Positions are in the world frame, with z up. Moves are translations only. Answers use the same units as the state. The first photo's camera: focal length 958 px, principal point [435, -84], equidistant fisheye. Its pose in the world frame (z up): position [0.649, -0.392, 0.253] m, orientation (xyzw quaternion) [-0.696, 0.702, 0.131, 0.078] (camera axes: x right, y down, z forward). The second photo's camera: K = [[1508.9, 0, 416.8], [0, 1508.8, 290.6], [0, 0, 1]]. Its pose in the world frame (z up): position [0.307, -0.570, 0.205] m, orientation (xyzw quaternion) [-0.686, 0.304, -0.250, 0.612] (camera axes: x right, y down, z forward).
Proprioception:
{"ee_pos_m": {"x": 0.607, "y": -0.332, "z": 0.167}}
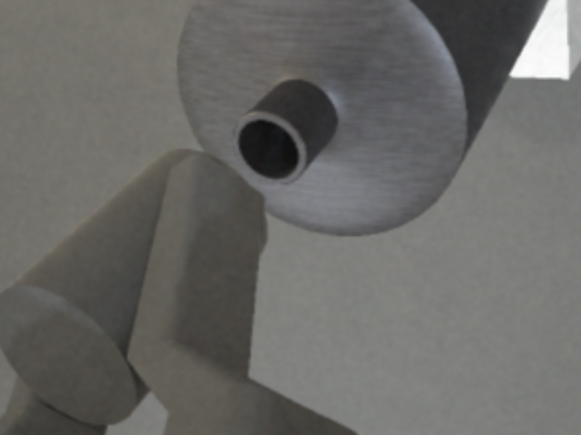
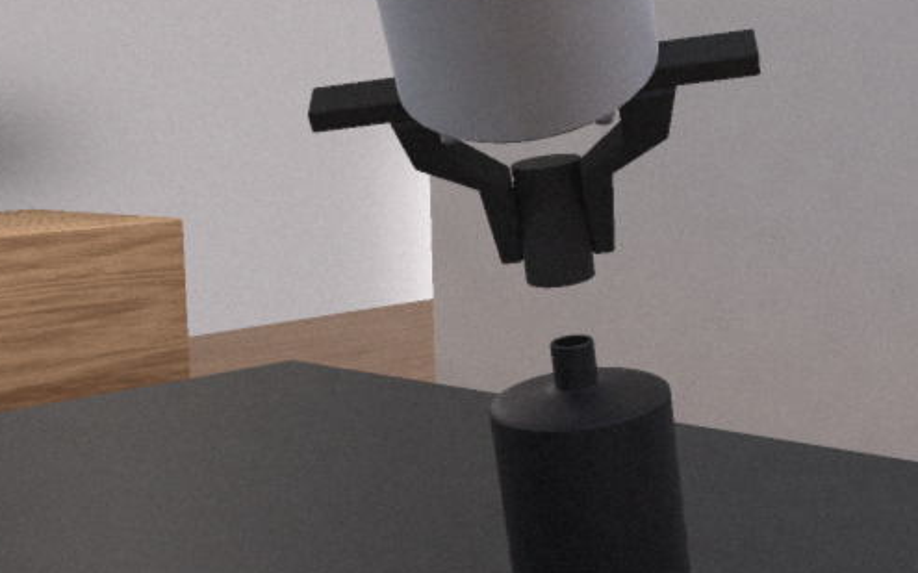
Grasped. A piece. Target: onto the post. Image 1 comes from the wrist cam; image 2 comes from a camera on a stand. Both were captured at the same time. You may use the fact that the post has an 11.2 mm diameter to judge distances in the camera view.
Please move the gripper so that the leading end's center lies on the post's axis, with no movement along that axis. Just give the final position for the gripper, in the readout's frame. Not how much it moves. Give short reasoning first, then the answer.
Now at {"x": 0.607, "y": -0.332, "z": 0.167}
Move by {"x": 0.000, "y": -0.001, "z": 0.000}
x: 0.607 + 0.000 = 0.607
y: -0.332 - 0.001 = -0.333
z: 0.167 + 0.000 = 0.167
So: {"x": 0.607, "y": -0.333, "z": 0.167}
